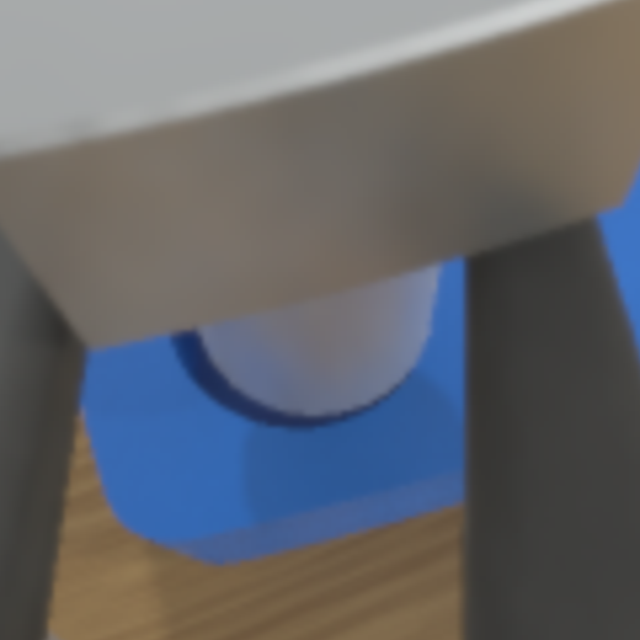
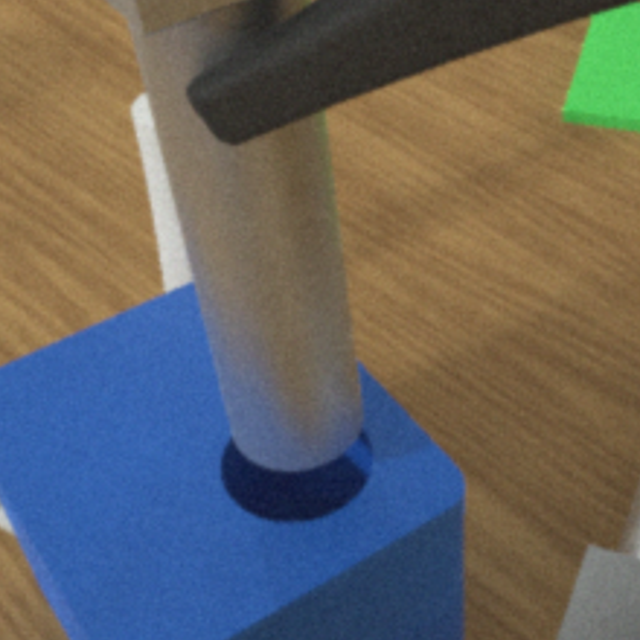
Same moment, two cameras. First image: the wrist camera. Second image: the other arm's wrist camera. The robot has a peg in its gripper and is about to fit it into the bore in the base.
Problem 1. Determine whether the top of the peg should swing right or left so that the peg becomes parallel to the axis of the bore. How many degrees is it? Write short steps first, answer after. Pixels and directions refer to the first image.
Tip at (315, 315)
50 mm back along its center line: (296, 156)
If it were straight, that would be at (276, 174)
The difference has a component of 19.2 px right
At about 18.06 px/mm, that's 19.2 / 18.06 = 1.1 mm
Its top leans asin(1.1 / 50) = 1° that way, so its tip points left
Answer: 1° left
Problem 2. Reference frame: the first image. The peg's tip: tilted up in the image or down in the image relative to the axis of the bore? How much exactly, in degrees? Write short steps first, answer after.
Tip at (315, 315)
50 mm back along its center line: (296, 156)
If it were straight, that would be at (276, 174)
The difference has a component of 17.5 px up in the image
At about 16.22 px/mm, that's 17.5 / 16.22 = 1.1 mm
Its top leans asin(1.1 / 50) = 1° that way, so its tip points down in the image
Answer: 1° down
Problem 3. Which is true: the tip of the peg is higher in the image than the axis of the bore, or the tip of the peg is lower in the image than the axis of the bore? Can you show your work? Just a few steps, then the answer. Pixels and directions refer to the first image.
Tip at (315, 315), bore at (297, 309)
Gap along the axis ≈ 4.4 mm
Pushed straight in, it lands at (317, 323)
Its miss has a component of 13.6 px down in the image
Scale that way ≈ 11.26 px/mm
Offset = 13.6 / 11.26 = 1.2 mm
Answer: Lower
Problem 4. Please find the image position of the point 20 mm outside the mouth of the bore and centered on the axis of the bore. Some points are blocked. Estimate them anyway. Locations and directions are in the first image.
(283, 265)
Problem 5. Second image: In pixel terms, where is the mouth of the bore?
(296, 460)
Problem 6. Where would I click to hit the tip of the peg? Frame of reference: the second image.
(299, 429)
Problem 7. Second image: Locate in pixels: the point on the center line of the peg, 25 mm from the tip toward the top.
(273, 292)
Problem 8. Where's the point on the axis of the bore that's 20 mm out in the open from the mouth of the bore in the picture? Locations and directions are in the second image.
(281, 359)
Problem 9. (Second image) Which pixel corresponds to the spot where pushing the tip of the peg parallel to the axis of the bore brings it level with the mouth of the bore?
(302, 450)
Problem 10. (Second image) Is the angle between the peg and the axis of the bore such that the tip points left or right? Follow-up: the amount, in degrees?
1° right
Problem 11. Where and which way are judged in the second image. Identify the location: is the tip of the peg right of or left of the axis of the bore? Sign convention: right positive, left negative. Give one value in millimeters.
1.0
